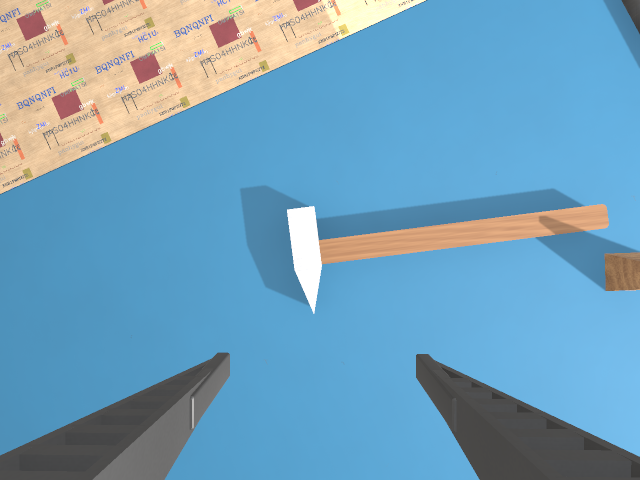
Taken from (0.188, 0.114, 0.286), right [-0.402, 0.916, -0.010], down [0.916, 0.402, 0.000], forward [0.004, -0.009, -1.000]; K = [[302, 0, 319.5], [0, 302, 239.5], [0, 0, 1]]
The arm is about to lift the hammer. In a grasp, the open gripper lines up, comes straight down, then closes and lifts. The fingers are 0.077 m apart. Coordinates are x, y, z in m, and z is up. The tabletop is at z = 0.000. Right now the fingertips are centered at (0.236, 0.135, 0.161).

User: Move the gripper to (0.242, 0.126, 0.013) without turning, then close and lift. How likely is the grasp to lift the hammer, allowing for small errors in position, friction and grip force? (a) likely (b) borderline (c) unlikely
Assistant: b

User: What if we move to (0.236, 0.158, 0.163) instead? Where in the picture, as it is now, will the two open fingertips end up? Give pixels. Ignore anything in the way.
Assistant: (279, 390) and (469, 391)

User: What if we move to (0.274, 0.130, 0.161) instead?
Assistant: (183, 443) and (368, 445)

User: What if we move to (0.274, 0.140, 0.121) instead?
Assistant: (231, 402) and (372, 404)

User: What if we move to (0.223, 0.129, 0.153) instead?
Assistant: (234, 325) and (408, 326)

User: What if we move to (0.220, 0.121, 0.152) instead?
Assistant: (221, 310) and (394, 311)

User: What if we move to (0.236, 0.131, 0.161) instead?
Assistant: (221, 361) and (407, 362)

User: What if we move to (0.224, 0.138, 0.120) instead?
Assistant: (265, 317) and (405, 318)
